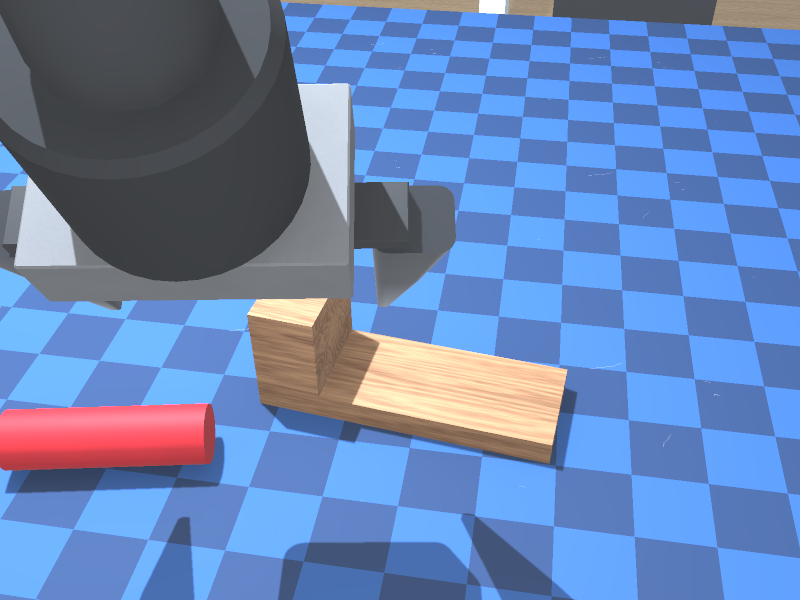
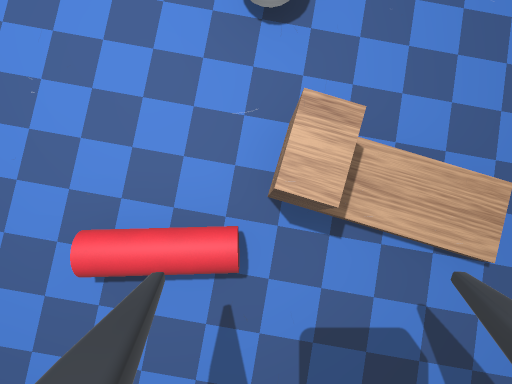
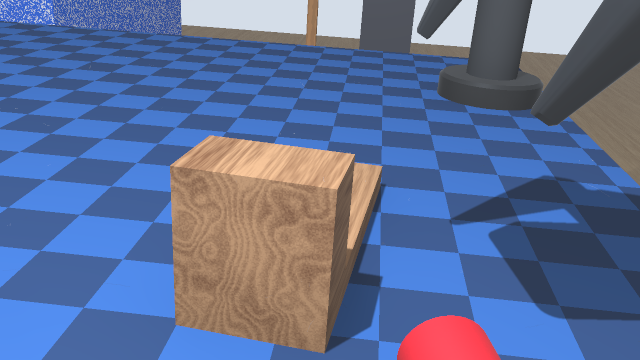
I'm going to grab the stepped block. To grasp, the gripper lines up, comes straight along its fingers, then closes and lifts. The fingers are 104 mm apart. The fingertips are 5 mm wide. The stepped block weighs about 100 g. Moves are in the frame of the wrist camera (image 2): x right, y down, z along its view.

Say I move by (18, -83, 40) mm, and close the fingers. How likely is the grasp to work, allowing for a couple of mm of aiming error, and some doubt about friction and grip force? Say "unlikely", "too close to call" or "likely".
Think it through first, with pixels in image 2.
Open fingertips: (224, 83) and (437, 86)
Their height above the table: 61 mm
Way in: clear.
Between the pads: nothing. They close 2 mm short of it.
Answer: unlikely
